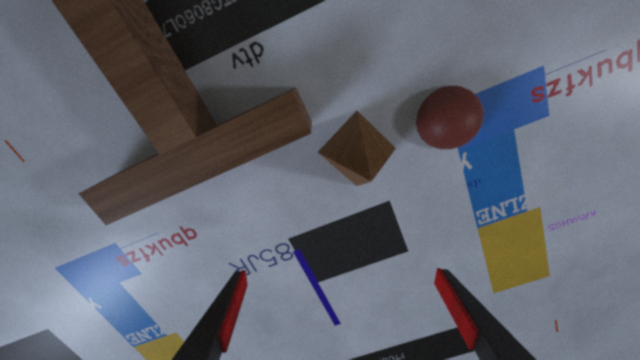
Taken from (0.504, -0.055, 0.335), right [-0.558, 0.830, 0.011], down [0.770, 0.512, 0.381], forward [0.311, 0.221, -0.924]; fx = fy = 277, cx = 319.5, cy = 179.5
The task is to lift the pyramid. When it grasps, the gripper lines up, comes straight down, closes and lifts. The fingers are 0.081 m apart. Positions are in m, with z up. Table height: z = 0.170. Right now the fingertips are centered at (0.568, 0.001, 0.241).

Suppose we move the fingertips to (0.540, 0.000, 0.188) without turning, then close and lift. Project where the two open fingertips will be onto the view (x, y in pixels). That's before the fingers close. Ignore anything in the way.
(290, 180) and (430, 179)

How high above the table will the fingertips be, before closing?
0.018 m

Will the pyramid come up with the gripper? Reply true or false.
false
